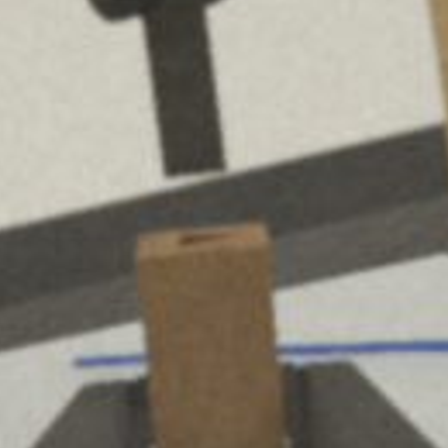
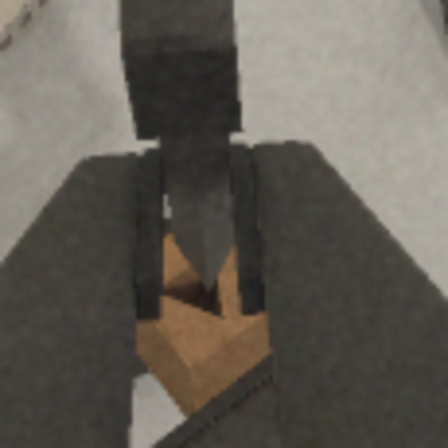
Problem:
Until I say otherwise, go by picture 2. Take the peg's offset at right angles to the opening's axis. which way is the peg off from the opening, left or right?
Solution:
right
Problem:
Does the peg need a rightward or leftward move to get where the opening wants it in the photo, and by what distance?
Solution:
Leftward, 1.5 mm
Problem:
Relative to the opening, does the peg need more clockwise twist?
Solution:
No.
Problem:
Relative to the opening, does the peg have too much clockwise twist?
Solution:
Yes.
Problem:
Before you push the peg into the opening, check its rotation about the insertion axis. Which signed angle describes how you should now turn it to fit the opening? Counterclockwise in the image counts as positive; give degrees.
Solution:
+34°
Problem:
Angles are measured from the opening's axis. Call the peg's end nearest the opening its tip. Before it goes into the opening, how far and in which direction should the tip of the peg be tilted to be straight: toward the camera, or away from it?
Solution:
2° away from the camera
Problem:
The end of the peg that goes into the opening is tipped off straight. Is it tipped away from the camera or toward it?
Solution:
toward
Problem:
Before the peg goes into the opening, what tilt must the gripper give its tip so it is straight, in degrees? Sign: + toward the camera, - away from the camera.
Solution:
-2°
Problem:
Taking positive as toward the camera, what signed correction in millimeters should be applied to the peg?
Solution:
+0.8 mm
